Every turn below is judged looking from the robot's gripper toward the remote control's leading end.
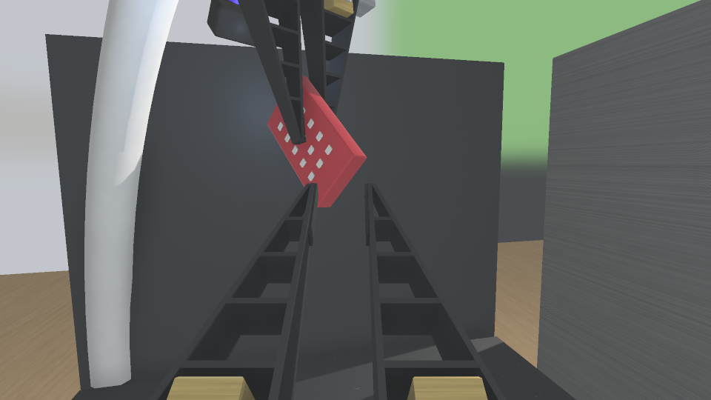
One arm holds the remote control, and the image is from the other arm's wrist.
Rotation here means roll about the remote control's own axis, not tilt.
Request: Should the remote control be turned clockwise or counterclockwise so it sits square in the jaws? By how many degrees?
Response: 5 degrees clockwise
